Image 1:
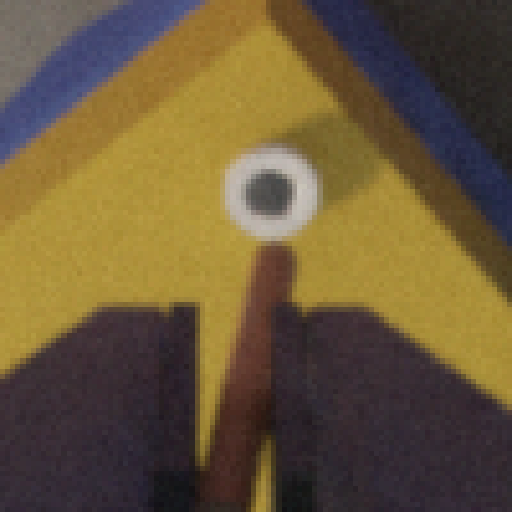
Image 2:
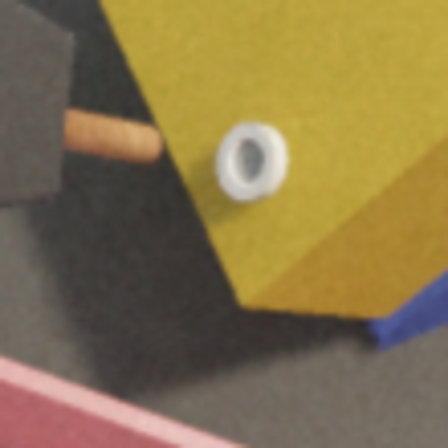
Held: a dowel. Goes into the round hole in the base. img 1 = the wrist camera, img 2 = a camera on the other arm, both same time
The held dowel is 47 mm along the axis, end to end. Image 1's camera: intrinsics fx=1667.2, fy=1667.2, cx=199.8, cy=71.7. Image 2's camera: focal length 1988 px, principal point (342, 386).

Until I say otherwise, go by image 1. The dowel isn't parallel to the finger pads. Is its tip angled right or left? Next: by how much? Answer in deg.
6 degrees right
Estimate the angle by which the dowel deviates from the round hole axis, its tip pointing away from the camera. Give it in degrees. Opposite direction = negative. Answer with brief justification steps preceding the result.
Tip at (275, 262)
30 mm back along its center line: (243, 412)
If it were straight, that would be at (283, 410)
The difference has a component of 0.9 px away from the camera
At about 11.28 px/mm, that's 0.9 / 11.28 = 0.1 mm
Its tail end leans asin(0.1 / 30) = 0° that way
Answer: 0
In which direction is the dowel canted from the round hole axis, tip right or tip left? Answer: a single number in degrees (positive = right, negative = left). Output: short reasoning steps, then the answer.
Tip at (275, 262)
30 mm back along its center line: (243, 412)
If it were straight, that would be at (283, 410)
The difference has a component of 39.9 px left
At about 12.53 px/mm, that's 39.9 / 12.53 = 3.2 mm
Its tail end leans asin(3.2 / 30) = 6° that way, so its tip points right
Answer: 6
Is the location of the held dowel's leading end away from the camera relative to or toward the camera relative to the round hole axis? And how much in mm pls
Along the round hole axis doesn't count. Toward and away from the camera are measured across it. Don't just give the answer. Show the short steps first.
Image 1: tip at (275, 262), round hole at (271, 194)
Image 2: tip at (146, 145), round hole at (246, 161)
Let g be the gap along the axis, d the offset away from image 1's camera, and s the offset to the right in image 1
s ≈ 0.0 mm
In image 1 it looks 6.6 mm out along the axis: 0.35 g + 0.94 d = 6.6
In image 2 it looks 12.5 mm out along the axis: 0.66 g + 0.09 d + 0.75 s = 12.5
Solving: g = 18.9 mm, d = 0.0 mm
Answer: 0.0 mm
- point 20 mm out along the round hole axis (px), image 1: (275, 268)
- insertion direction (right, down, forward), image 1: [0.02, -0.28, 0.96]
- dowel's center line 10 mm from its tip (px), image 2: (95, 134)
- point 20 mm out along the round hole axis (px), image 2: (141, 143)
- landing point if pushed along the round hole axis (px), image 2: (246, 162)
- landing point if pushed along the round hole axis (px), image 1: (271, 193)
